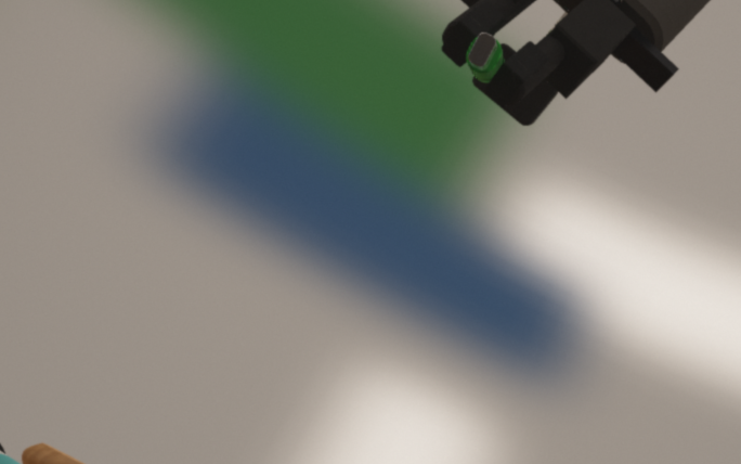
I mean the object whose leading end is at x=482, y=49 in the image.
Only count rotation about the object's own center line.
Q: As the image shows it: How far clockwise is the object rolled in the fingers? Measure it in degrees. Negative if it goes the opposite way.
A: -16
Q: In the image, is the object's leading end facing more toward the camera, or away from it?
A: Toward
